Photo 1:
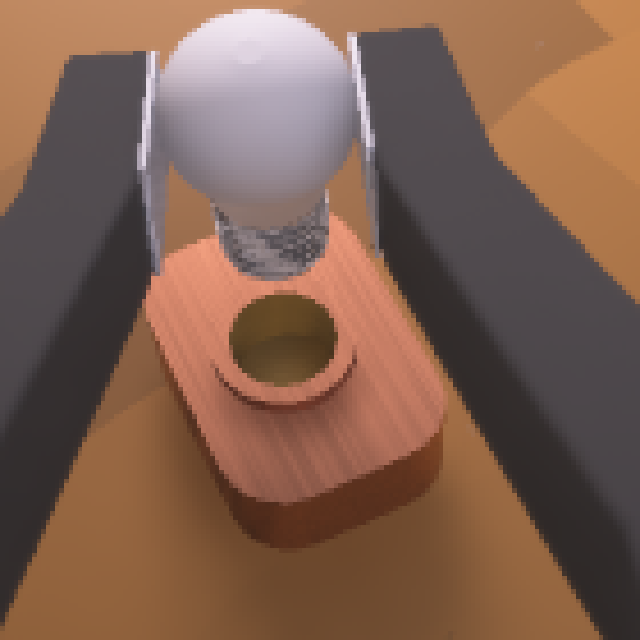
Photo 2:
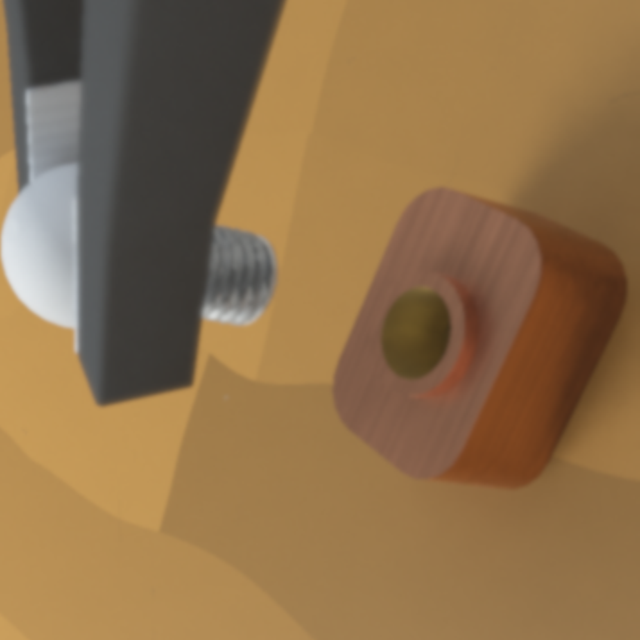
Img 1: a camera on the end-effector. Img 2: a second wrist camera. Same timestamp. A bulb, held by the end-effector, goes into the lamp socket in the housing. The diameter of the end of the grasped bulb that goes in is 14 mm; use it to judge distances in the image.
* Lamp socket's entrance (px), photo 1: x=283, y=338
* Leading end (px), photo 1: x=274, y=236
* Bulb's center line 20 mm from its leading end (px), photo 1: x=262, y=151
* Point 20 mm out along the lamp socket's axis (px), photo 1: x=274, y=274
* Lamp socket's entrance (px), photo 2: x=415, y=333
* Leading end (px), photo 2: x=250, y=280
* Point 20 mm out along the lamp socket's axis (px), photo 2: x=321, y=314
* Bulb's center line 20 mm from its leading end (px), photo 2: x=137, y=256
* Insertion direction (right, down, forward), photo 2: [0.86, 0.15, 0.49]
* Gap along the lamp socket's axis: 35.6 mm
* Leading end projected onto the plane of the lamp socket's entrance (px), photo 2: x=424, y=316
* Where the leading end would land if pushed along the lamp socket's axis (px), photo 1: x=290, y=356
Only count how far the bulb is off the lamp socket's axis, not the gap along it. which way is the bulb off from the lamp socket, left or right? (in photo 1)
right
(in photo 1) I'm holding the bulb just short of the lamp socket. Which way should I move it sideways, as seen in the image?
Left.
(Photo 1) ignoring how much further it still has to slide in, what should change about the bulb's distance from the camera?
make it farther
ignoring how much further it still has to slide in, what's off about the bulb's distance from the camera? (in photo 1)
it's too close
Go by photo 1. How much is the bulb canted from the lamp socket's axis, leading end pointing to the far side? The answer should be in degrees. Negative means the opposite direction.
0
